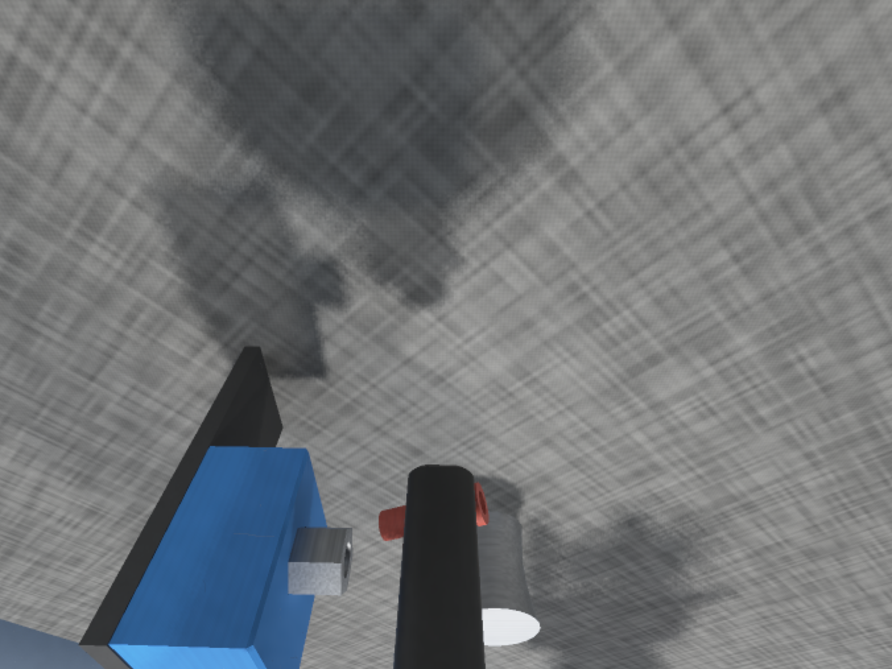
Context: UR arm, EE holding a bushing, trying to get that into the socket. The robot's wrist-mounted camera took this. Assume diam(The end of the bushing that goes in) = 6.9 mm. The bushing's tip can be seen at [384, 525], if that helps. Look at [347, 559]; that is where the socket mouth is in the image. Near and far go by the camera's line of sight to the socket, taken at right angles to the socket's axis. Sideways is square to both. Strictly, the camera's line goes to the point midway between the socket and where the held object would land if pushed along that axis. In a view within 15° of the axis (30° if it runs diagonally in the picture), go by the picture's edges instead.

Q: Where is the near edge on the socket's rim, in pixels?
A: [344, 560]
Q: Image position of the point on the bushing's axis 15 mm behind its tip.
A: [440, 512]
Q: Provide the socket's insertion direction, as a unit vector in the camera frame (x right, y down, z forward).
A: [-1.00, -0.01, 0.03]
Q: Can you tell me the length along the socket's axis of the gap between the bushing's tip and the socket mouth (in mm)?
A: 9
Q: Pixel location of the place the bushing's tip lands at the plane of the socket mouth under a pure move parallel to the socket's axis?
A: [349, 524]
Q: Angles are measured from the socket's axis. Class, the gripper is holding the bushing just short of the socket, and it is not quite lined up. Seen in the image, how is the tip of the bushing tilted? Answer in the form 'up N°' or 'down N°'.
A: down 11°
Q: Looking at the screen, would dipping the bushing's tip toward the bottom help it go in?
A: No
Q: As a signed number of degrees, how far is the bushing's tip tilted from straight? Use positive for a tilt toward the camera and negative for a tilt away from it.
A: -18°
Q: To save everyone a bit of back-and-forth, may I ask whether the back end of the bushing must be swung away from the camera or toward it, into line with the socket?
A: Away
